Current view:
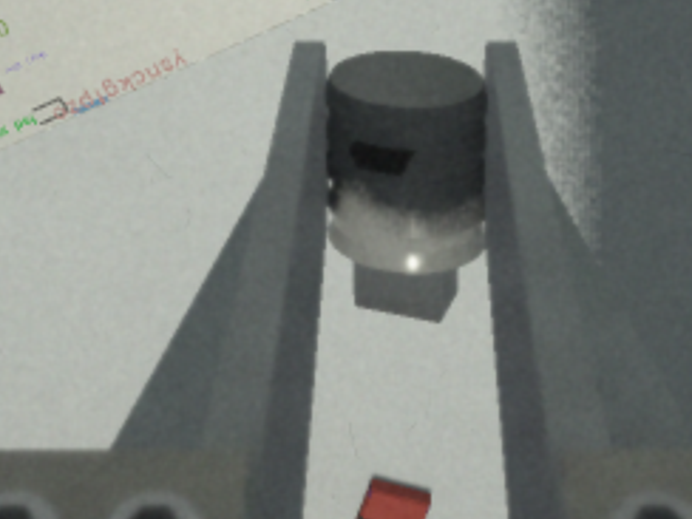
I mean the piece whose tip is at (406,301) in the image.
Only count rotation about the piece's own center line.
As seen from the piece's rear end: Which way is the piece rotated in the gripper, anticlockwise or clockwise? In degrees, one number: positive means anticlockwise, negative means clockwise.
-19
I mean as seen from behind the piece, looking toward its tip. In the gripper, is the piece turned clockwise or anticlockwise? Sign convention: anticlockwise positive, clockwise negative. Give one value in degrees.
-19
